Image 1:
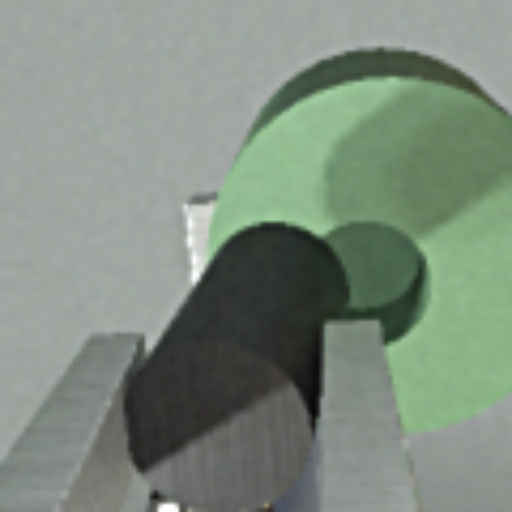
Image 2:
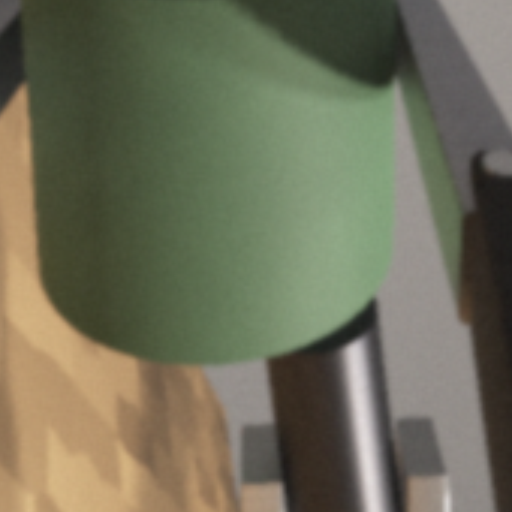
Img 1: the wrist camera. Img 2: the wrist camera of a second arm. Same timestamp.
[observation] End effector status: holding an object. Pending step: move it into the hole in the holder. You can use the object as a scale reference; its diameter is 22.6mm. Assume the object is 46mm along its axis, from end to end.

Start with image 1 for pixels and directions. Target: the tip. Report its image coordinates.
[277, 290]
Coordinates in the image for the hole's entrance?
[364, 285]
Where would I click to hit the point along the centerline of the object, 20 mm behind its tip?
[254, 342]
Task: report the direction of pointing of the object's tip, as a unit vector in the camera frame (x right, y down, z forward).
[0.13, -0.27, 0.95]
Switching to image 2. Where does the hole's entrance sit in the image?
[244, 242]
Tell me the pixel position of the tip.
[318, 310]
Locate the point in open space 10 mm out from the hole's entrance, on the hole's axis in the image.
[245, 292]
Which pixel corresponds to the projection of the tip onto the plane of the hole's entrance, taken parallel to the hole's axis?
[318, 220]
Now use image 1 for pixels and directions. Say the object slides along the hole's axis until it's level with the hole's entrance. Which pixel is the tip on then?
[283, 258]
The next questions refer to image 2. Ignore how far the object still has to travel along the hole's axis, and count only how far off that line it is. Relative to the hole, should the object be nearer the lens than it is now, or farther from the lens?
Nearer
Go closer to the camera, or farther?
Closer.
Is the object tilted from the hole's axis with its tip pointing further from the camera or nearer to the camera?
Further
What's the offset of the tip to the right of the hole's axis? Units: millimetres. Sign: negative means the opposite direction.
13.6
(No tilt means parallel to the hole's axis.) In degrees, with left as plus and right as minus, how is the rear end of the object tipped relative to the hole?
-6°
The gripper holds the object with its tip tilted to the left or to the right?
The tip is tilted to the left.
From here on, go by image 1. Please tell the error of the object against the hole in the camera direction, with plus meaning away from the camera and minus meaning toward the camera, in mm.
-4.3 mm
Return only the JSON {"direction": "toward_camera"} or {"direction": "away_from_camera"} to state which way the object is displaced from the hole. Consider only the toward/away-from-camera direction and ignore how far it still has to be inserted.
{"direction": "toward_camera"}
